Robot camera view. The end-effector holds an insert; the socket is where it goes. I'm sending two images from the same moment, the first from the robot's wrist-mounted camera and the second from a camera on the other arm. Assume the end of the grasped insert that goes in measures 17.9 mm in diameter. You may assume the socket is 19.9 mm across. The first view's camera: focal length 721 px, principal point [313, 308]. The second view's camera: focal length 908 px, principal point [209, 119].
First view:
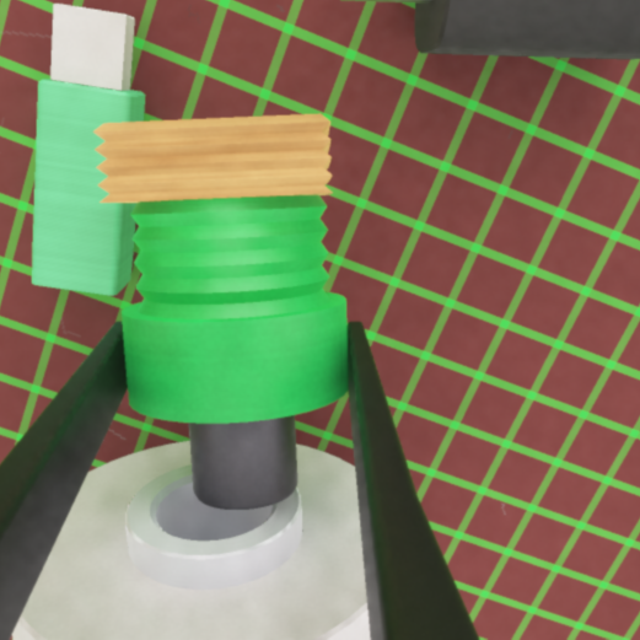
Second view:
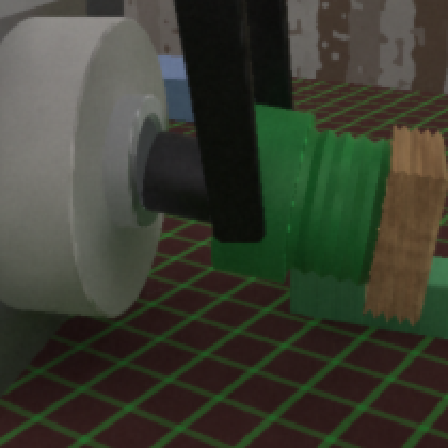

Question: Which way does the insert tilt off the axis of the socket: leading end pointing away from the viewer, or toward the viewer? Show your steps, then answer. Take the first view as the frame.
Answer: If it were straight, the insert would be seen about 59° from end-on
It's seen about 68° from end-on
Its back end leans 68 - 59 = 9° away from the viewer, so its leading end points toward the viewer
=> toward
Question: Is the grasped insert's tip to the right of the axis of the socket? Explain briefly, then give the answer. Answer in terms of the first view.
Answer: Leading end at [246, 489], socket at [214, 502]
Gap along the axis ≈ 2.4 mm
Pushed straight in, it lands at [246, 501]
Its miss has a component of 32.4 px to the right
Scale that way ≈ 5.86 px/mm
Offset = 32.4 / 5.86 = 5.5 mm
=> yes
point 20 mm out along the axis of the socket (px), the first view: [207, 395]
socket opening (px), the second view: [150, 161]
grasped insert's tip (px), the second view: [153, 170]
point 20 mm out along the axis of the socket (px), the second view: [237, 165]
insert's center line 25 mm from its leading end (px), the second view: [265, 191]
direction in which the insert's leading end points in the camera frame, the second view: [-0.97, -0.17, 0.17]
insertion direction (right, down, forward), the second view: [-0.97, -0.03, 0.24]
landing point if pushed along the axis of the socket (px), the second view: [143, 169]
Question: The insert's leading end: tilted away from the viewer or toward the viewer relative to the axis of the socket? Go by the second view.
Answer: toward
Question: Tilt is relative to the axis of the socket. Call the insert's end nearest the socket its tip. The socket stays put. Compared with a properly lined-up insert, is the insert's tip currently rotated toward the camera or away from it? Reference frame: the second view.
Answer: The tip is rotated 4° toward the camera.
